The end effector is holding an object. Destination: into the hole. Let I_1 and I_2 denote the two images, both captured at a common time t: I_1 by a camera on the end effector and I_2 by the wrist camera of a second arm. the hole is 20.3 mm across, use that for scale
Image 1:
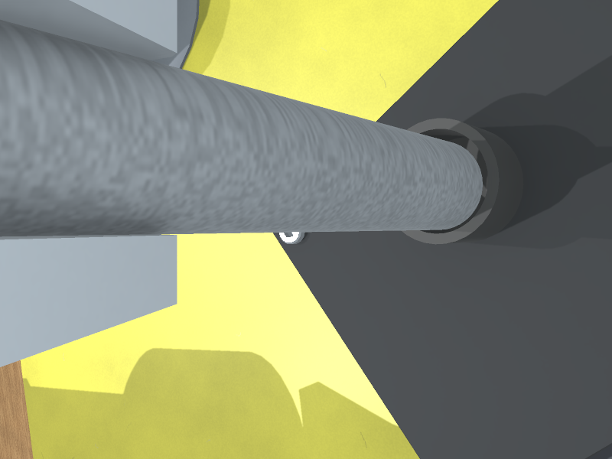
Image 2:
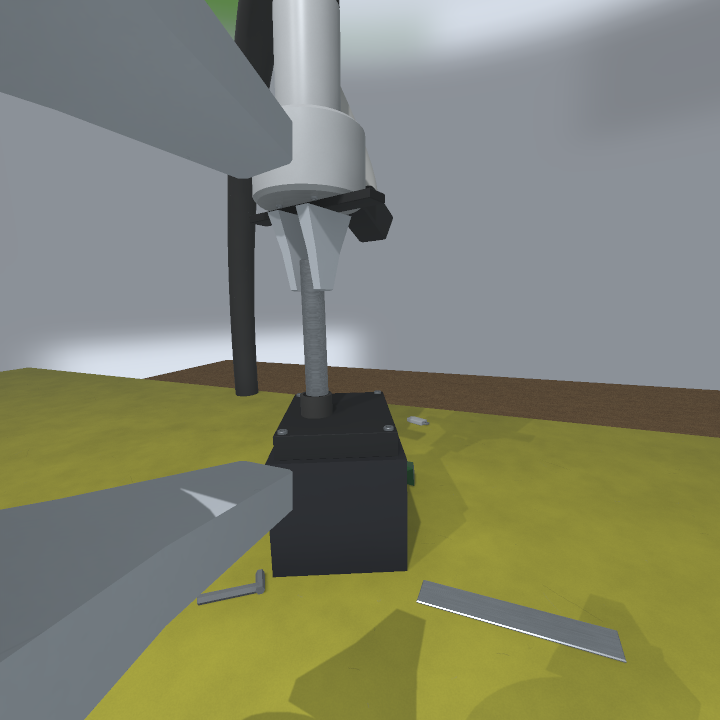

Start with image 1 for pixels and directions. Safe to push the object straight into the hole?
Yes. It's lined up and straight, so slide it straight in.

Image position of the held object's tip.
[439, 185]

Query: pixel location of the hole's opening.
[436, 181]

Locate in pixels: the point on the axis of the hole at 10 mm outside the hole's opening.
[415, 178]

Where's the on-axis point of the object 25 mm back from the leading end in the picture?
[380, 178]

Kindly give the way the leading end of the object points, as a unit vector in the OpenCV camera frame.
[0.55, 0.00, 0.84]

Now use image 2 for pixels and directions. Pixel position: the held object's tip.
[317, 393]

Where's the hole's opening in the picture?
[316, 393]

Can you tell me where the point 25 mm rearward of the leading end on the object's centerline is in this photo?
[315, 361]

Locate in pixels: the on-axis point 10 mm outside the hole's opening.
[315, 381]

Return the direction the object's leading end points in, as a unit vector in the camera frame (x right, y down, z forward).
[0.02, 0.99, 0.17]

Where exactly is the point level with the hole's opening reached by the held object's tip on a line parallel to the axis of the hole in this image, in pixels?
[317, 393]

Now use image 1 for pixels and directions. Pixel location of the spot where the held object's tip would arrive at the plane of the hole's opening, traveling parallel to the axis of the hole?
[439, 185]
